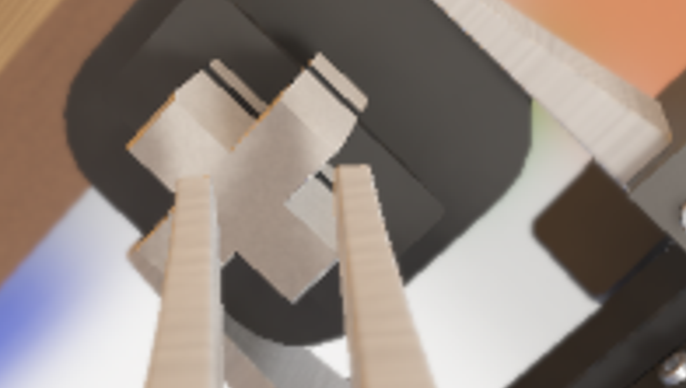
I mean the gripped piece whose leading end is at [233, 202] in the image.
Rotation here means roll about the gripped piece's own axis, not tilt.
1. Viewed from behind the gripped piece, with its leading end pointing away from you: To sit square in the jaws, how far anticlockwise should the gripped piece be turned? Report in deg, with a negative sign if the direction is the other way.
-1

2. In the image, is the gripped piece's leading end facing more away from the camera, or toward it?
Toward
